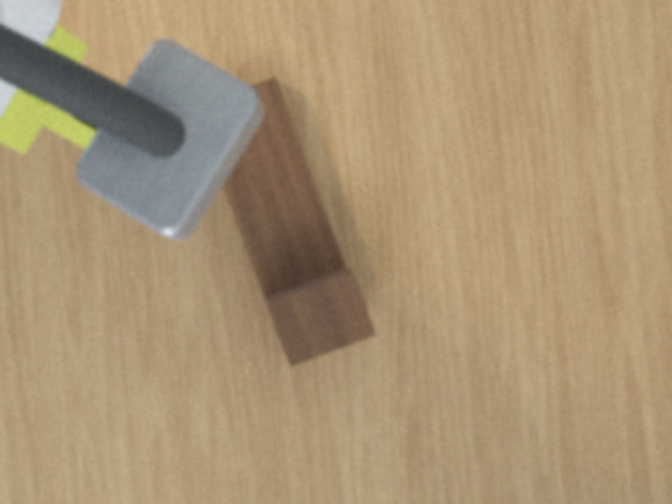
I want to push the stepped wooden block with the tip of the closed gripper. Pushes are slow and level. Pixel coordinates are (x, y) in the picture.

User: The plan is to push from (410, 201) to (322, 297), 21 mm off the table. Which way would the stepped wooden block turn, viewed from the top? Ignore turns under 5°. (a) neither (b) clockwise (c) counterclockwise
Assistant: b
